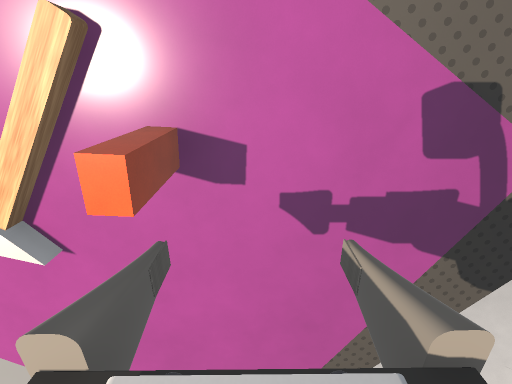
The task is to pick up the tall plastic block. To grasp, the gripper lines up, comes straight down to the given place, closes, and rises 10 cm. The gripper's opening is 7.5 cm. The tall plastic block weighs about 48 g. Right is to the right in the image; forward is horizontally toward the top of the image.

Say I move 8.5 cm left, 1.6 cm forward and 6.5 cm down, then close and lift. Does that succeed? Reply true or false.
true

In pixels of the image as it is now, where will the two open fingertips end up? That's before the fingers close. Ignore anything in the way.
[64, 172] and [180, 171]

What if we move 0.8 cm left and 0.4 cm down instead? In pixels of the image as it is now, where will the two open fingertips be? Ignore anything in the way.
[155, 247] and [322, 246]
